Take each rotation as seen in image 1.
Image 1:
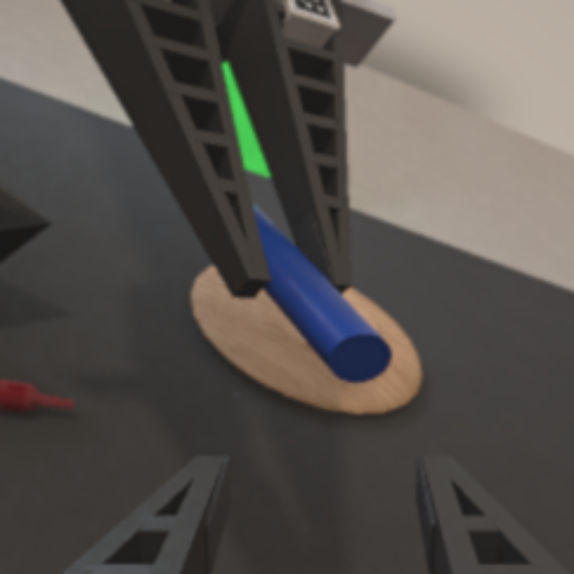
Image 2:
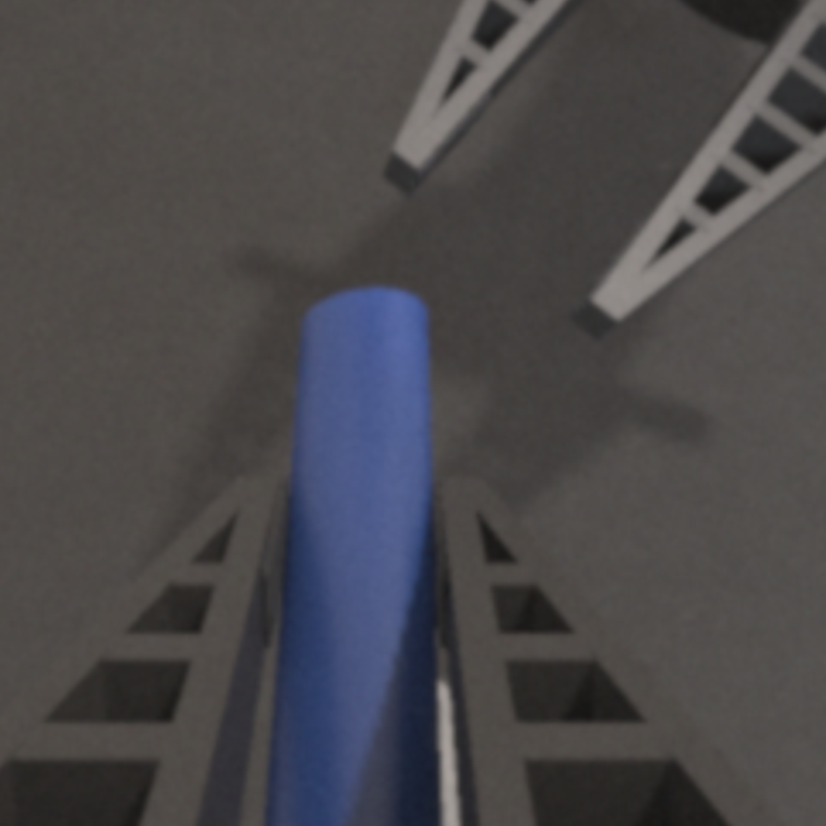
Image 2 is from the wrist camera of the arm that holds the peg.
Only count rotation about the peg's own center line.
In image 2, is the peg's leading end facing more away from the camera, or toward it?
Away
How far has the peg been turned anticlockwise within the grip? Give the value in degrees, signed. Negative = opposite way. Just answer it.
-17
